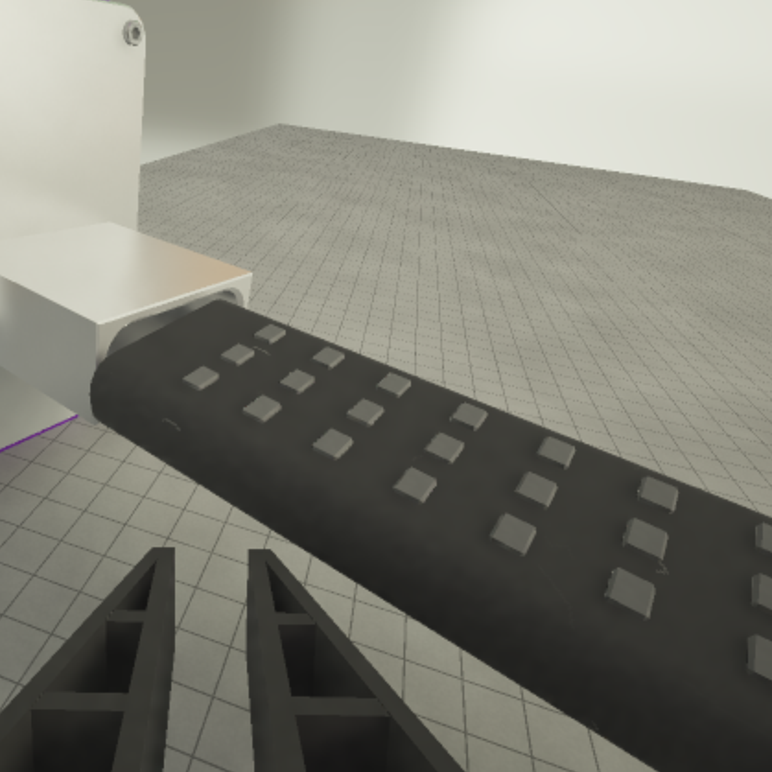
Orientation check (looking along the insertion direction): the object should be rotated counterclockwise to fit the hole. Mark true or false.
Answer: False

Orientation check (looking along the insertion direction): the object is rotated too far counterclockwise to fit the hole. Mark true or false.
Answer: True

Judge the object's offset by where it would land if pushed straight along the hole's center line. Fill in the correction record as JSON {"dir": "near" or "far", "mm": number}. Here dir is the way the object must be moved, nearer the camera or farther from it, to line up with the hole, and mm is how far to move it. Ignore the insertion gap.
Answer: {"dir": "far", "mm": 6}

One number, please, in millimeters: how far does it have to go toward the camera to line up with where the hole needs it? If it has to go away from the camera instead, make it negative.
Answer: -6 mm

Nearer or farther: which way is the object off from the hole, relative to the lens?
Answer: Nearer

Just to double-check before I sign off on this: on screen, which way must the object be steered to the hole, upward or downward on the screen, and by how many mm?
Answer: Upward, 4 mm
